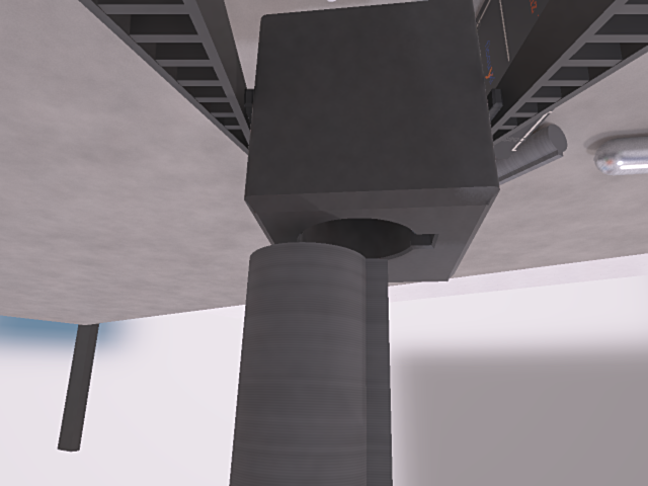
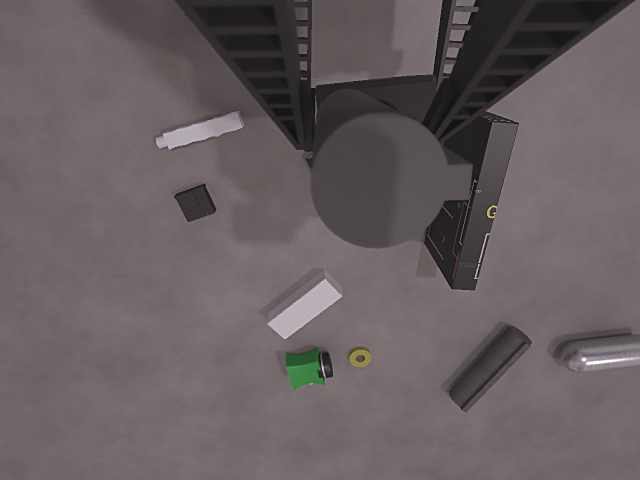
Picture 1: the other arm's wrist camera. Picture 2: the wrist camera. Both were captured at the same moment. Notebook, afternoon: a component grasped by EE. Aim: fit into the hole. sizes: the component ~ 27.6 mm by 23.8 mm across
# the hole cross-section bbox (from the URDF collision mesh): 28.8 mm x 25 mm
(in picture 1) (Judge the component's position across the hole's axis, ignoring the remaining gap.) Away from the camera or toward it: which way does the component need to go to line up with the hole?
away

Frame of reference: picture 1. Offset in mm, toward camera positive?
4.6 mm

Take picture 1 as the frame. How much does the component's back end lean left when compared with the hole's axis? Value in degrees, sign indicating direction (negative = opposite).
1

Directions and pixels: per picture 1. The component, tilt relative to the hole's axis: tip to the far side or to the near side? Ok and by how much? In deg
1° to the near side

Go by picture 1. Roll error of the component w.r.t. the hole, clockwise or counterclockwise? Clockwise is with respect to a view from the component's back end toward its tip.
clockwise
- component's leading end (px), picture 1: [308, 262]
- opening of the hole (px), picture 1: [356, 243]
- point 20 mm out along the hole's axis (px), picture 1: [357, 336]
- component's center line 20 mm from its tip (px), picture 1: [304, 364]
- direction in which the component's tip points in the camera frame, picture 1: [0.03, -0.94, 0.34]
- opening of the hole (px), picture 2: [371, 133]
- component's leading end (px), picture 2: [347, 122]
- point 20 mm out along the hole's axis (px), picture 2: [379, 139]
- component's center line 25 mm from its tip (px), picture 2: [351, 131]
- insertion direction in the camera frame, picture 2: [-0.01, -0.36, 0.93]
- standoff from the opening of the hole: 6.1 mm
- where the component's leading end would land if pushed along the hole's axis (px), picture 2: [346, 121]
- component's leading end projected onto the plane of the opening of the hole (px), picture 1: [309, 235]
